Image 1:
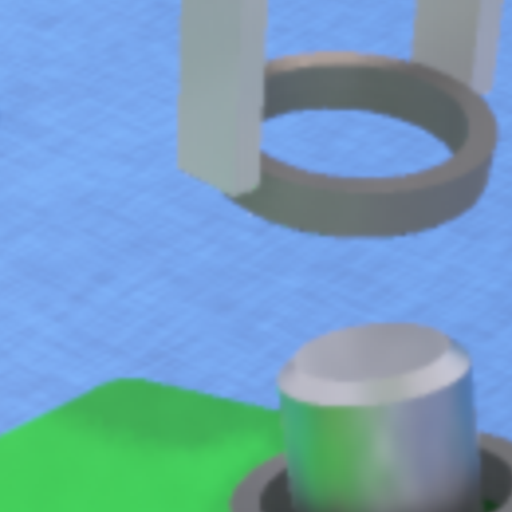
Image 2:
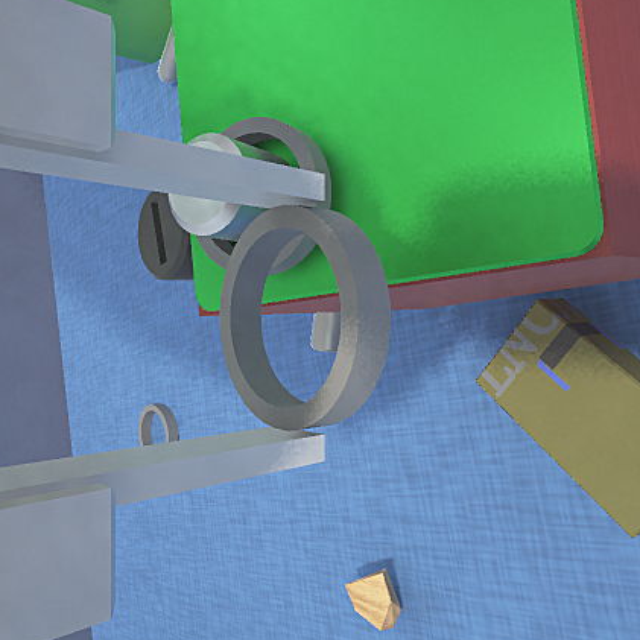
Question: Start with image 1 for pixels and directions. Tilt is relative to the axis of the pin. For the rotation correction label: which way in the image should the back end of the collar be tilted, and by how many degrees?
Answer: Left, 13°
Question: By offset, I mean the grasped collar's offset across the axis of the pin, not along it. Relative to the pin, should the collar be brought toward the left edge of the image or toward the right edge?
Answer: It should be brought toward the right edge.
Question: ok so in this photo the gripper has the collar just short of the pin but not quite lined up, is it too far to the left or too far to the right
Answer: too far to the left
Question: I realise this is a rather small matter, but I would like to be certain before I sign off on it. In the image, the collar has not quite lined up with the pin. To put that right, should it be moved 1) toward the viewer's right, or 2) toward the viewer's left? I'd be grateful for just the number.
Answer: 1
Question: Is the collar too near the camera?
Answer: No
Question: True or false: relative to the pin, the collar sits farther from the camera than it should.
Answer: True
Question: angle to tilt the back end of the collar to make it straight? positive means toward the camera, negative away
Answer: -14°
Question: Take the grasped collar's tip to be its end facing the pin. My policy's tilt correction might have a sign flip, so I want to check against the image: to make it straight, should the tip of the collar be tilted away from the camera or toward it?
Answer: The tip should be tilted toward the camera.
